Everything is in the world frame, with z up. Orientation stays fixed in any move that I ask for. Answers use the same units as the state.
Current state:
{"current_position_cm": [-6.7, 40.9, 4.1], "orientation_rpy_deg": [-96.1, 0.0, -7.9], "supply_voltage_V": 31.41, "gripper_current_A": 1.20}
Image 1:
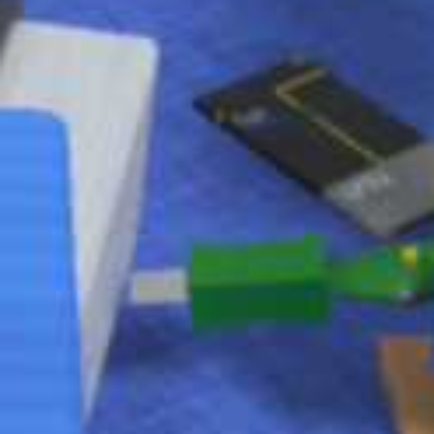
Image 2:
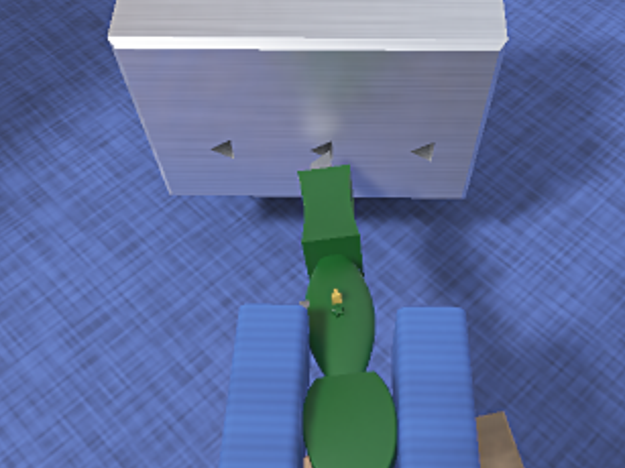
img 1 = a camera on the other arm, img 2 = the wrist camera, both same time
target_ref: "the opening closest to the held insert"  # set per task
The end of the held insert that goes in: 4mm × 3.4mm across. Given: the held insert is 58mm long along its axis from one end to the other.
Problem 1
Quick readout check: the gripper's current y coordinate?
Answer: 40.9 cm
